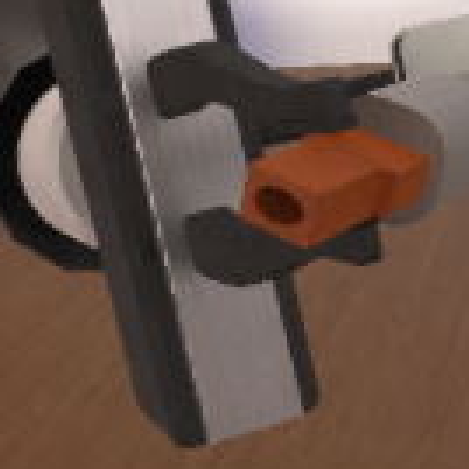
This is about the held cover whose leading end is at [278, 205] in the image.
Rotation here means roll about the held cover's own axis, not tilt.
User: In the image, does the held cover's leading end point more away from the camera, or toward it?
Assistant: Toward
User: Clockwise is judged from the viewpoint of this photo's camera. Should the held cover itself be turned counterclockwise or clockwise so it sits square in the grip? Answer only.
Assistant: Counterclockwise
